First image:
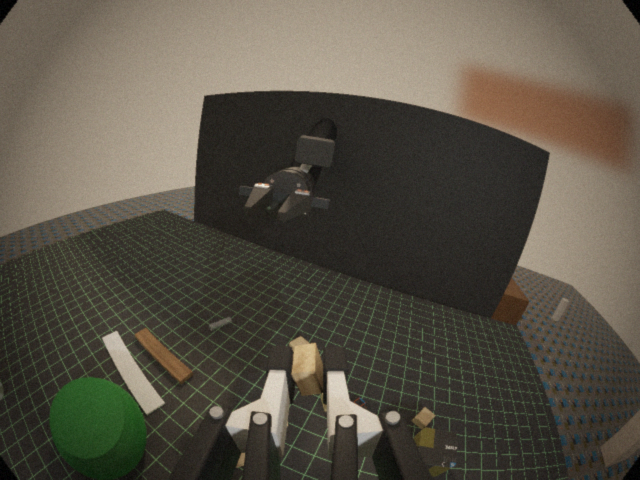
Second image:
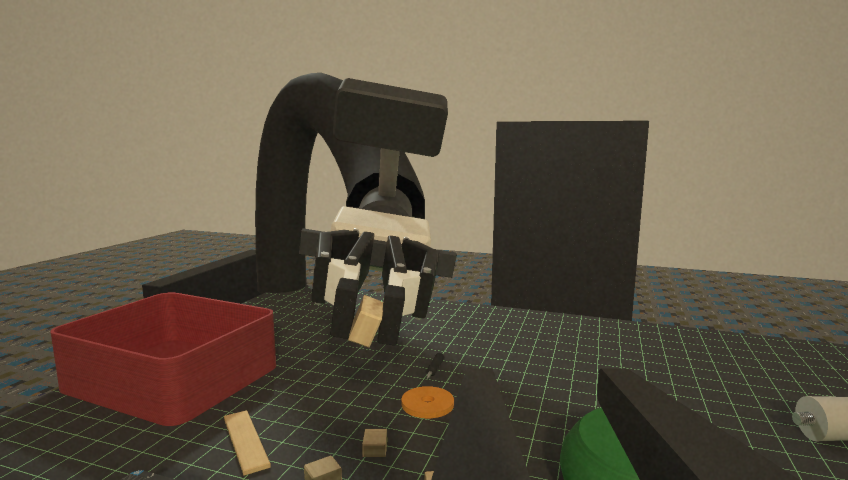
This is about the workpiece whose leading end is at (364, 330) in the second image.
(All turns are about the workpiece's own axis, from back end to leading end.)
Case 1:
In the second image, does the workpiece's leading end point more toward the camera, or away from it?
toward
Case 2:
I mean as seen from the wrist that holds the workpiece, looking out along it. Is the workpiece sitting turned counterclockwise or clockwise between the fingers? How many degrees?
13.5° counterclockwise
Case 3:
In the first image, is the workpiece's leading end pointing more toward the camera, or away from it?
away
